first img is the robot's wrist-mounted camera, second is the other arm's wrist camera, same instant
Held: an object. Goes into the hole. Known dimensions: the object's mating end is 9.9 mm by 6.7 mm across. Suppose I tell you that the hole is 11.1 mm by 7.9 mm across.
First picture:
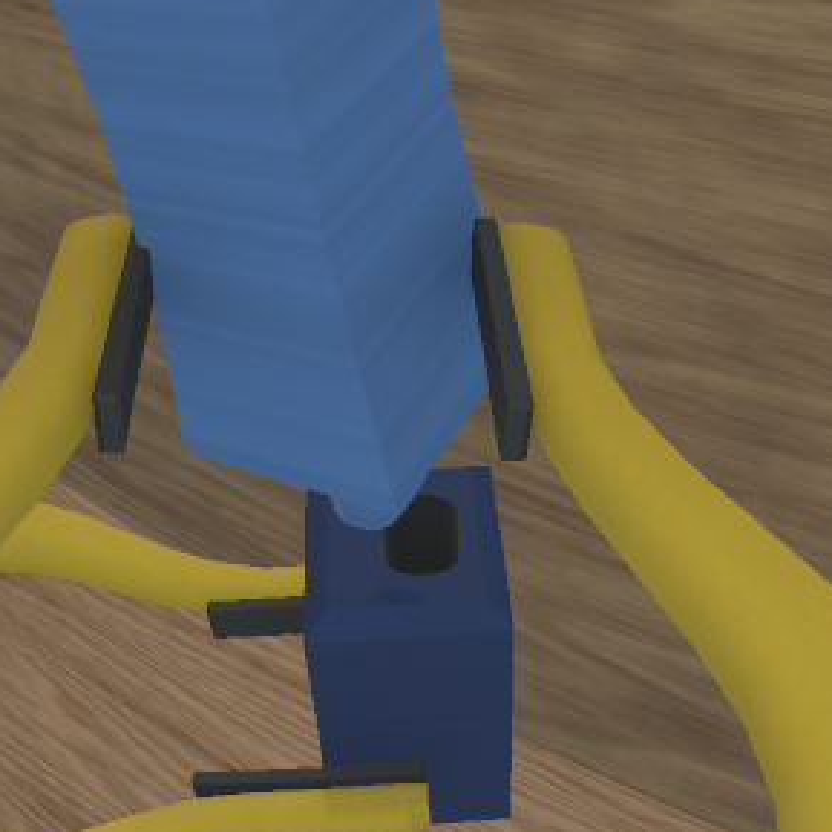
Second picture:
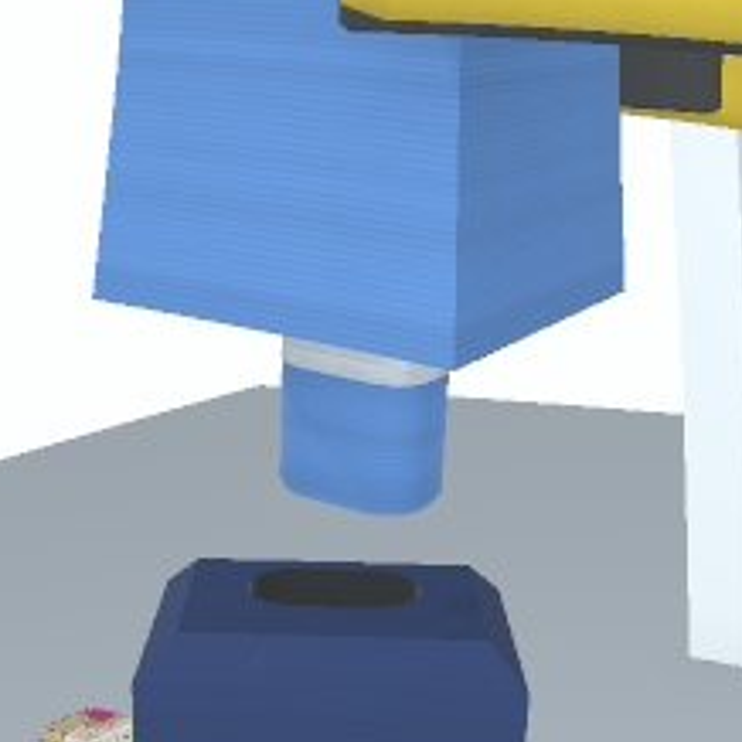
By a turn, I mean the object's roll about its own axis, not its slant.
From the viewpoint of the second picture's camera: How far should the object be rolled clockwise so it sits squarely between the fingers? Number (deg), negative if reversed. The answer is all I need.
-32
